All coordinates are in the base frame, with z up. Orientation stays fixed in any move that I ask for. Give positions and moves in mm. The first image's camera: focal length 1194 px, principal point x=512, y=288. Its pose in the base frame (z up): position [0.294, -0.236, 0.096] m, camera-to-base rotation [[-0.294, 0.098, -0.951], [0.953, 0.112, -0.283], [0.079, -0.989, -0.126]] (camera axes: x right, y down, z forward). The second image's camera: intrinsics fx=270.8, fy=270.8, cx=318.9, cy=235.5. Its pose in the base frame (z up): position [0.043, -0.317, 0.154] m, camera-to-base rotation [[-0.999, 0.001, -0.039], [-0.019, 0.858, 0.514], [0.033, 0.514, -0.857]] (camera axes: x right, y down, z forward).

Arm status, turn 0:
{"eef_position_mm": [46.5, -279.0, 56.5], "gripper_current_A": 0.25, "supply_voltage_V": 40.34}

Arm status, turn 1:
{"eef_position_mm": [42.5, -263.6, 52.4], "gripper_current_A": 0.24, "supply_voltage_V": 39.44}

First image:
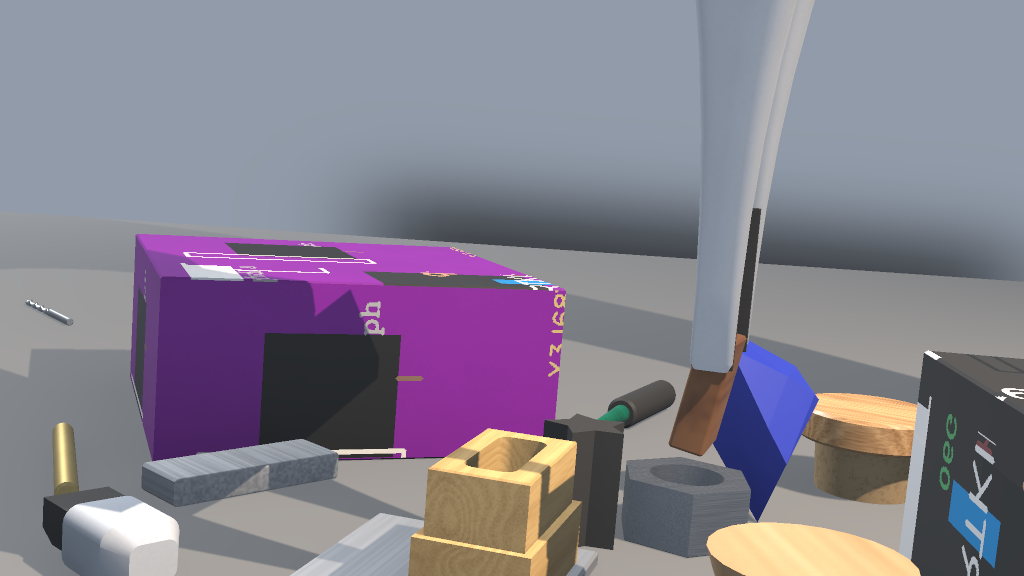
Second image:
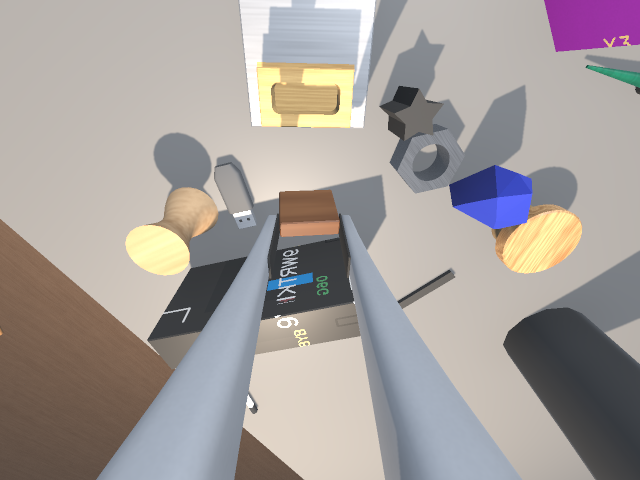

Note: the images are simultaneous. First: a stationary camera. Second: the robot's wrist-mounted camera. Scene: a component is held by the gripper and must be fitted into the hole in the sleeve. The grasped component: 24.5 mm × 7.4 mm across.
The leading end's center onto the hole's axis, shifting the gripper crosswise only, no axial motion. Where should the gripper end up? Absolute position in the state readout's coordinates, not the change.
[42.2, -304.4, 52.4]
